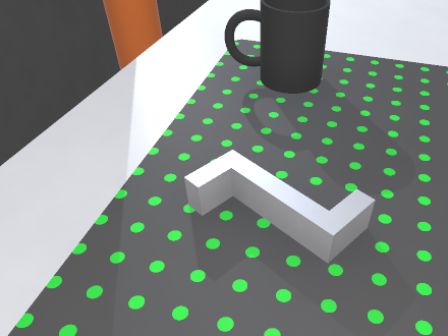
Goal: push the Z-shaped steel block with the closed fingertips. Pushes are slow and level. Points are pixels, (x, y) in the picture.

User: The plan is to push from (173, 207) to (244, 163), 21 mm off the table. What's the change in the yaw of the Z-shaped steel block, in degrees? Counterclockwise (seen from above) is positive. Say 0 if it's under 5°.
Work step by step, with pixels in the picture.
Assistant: In the picture, it goes mostly right.
The center of mass is at (277, 202). Projected to the push's height, it's at (277, 196).
The push's line passes above the center of mass.
Pushing right, above the center of mass, turns it clockwise.
Answer: -32
